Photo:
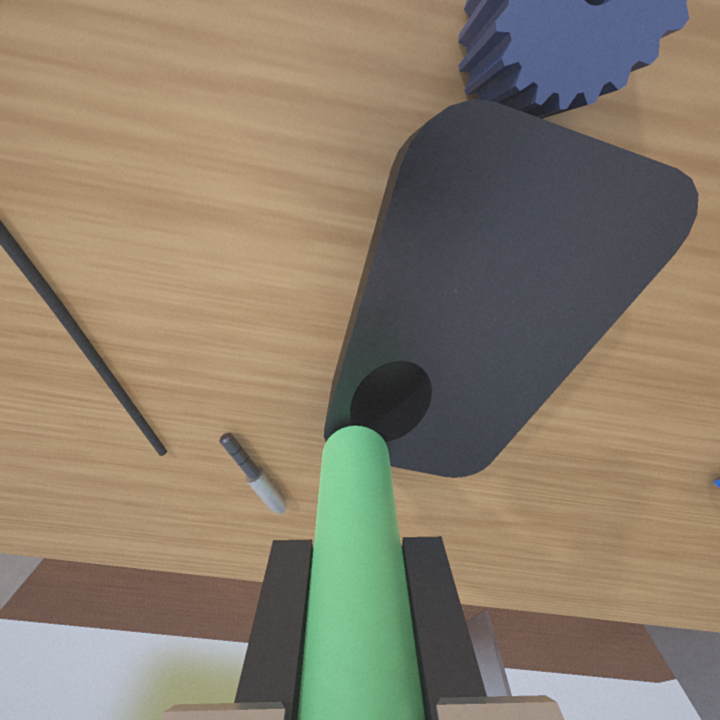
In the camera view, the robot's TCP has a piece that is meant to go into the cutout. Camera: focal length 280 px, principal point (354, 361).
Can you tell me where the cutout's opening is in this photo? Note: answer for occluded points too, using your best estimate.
(389, 406)
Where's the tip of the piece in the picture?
(355, 459)
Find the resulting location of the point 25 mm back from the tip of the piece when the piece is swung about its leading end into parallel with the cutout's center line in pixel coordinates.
(352, 534)
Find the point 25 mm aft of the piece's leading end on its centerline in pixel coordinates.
(357, 535)
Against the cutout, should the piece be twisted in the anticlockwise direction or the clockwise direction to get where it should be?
clockwise
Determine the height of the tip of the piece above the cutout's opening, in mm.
2
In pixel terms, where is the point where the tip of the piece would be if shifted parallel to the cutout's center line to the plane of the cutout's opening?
(355, 454)
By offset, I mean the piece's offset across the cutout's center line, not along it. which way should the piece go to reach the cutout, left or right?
right
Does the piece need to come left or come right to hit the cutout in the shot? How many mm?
Right, 11 mm
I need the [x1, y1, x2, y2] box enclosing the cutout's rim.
[349, 360, 431, 442]
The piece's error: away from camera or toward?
Away from the camera.
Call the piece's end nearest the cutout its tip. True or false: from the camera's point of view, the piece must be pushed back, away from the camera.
False
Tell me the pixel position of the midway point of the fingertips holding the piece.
(357, 551)
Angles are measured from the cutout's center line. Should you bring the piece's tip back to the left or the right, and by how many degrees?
The right, 3°
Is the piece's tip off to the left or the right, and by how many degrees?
The left, 3°
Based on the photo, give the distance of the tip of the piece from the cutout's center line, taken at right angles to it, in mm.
26
